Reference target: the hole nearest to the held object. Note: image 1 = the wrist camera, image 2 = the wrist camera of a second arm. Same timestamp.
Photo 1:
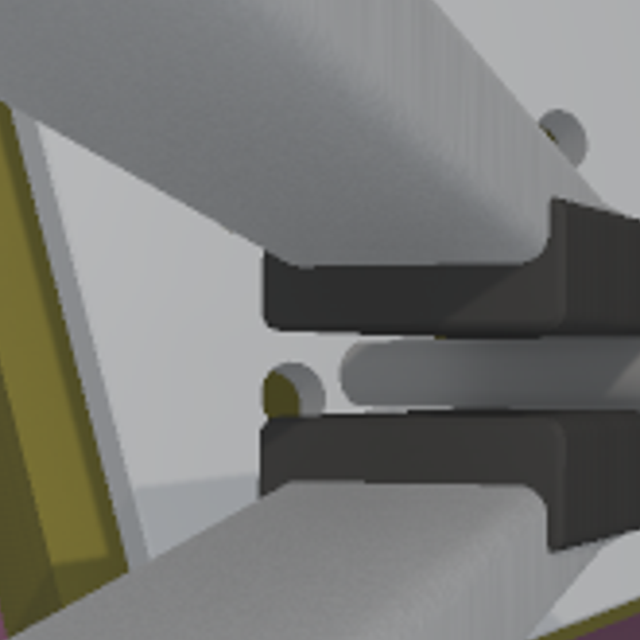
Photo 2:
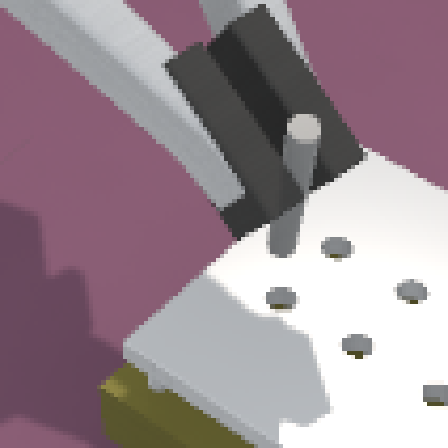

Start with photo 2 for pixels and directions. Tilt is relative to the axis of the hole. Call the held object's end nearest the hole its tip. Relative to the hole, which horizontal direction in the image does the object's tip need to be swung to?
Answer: Right
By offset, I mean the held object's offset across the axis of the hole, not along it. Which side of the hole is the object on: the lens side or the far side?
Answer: the far side
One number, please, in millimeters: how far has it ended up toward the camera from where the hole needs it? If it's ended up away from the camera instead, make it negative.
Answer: -0.6 mm
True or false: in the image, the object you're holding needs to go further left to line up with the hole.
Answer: False
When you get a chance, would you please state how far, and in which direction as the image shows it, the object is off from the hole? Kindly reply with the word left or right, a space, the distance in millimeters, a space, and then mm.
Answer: left 0.7 mm
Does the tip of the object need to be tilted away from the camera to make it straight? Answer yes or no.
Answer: no
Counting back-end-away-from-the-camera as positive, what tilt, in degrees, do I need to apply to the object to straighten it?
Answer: 17 degrees
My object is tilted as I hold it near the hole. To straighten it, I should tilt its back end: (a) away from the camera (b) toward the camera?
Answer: a
